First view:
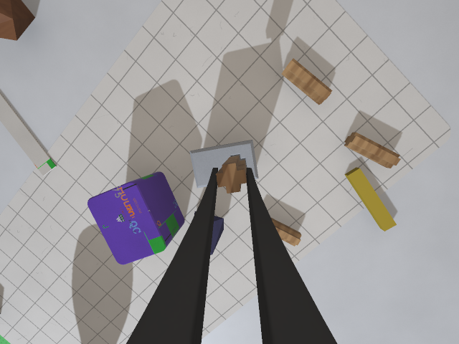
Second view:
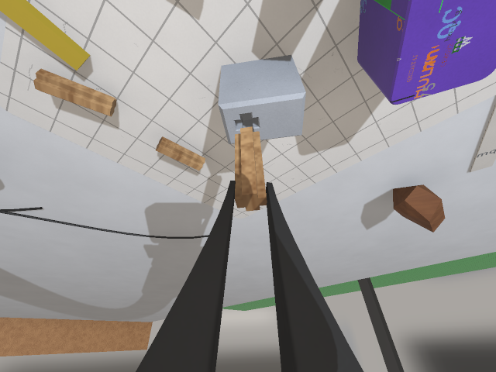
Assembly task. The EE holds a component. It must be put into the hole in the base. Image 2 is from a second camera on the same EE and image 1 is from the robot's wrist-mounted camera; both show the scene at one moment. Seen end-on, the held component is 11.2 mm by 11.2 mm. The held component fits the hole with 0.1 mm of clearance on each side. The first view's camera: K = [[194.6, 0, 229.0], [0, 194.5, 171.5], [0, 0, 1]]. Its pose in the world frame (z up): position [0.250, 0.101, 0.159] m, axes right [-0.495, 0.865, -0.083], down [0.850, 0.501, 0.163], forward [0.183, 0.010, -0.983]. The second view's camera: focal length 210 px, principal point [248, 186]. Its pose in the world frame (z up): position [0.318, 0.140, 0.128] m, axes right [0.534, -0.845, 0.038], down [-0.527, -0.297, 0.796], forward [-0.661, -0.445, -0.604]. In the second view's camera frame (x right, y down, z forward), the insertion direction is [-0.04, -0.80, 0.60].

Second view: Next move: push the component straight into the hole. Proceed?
Yes. It's lined up and straight, so push it straight in.

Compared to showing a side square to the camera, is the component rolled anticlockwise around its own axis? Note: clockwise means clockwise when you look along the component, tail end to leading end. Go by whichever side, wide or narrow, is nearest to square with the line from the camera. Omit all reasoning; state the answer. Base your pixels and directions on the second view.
Yes

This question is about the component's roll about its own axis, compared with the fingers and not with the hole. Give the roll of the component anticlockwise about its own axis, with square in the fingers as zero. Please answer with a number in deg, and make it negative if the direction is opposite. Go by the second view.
10
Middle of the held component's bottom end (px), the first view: [235, 166]
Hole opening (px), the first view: [236, 164]
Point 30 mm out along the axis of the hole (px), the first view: [233, 172]
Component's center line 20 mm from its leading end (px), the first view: [233, 171]
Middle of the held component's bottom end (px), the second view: [247, 137]
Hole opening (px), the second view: [246, 124]
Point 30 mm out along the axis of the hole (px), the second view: [249, 169]
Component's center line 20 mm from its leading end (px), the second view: [249, 169]
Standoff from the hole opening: 9.7 mm
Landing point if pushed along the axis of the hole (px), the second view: [247, 124]
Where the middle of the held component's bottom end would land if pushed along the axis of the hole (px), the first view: [236, 163]
